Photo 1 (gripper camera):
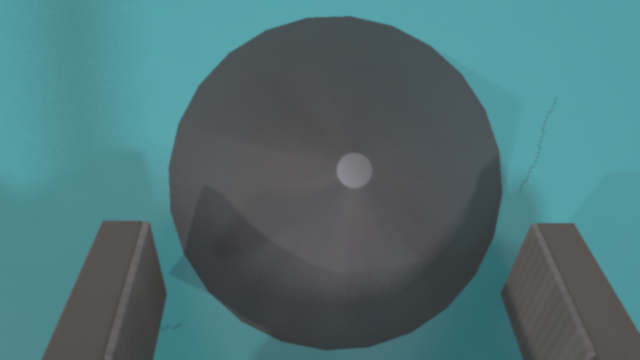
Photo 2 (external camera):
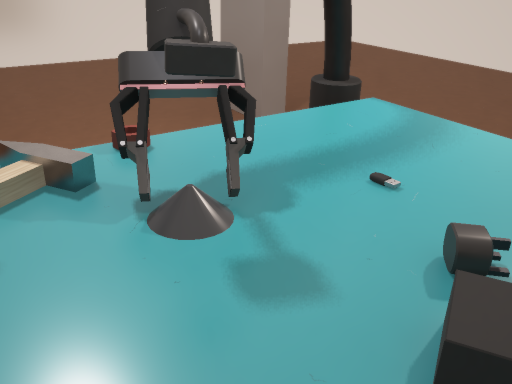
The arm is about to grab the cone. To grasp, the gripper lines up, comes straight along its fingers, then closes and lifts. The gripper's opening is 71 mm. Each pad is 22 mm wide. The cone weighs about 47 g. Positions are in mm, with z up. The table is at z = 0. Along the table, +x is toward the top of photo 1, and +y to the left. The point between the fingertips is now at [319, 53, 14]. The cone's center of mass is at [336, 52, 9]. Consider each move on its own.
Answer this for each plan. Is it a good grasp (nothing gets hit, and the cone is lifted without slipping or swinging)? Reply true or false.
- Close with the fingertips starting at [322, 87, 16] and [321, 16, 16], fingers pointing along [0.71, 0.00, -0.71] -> false
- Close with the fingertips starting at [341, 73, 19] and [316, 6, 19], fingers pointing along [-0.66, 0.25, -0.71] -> false
